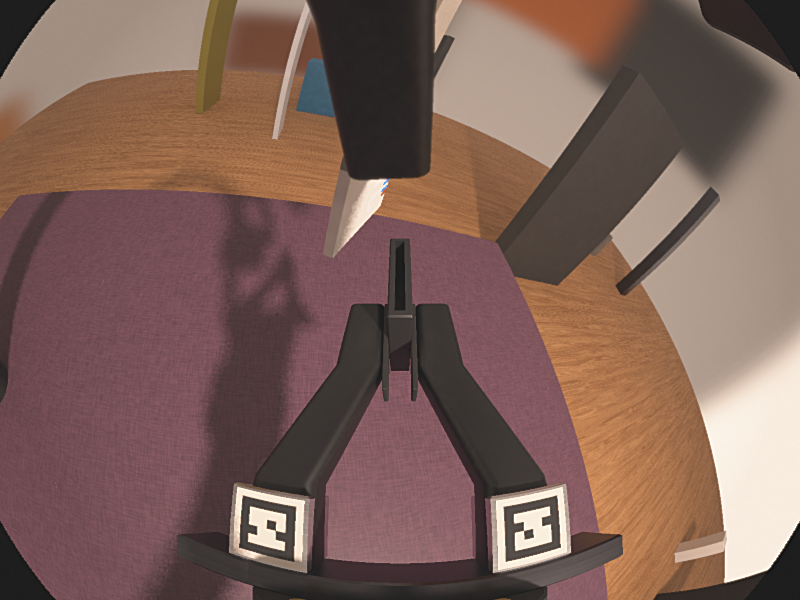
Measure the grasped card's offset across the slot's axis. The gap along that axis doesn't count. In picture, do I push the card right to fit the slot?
Yes
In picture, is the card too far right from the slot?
No
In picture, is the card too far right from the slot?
No
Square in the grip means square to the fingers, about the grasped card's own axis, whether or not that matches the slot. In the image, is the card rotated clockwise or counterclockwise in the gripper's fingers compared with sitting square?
clockwise
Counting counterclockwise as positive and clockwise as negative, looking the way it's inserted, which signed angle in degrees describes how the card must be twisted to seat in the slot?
19°
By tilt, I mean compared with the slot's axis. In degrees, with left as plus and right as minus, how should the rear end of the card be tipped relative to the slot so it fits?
+18°
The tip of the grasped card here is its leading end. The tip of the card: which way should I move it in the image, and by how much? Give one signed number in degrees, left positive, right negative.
-18°
